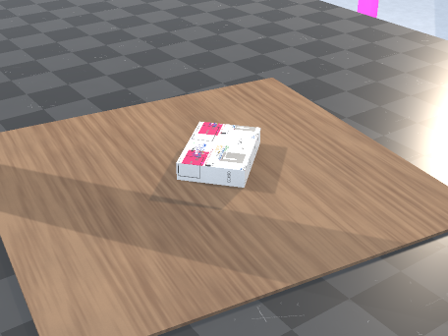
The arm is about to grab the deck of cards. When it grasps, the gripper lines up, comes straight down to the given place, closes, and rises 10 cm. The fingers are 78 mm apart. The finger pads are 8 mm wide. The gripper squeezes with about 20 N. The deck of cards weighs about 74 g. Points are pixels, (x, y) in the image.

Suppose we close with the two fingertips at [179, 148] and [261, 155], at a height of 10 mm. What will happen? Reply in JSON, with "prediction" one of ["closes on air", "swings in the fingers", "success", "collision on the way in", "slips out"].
{"prediction": "success"}
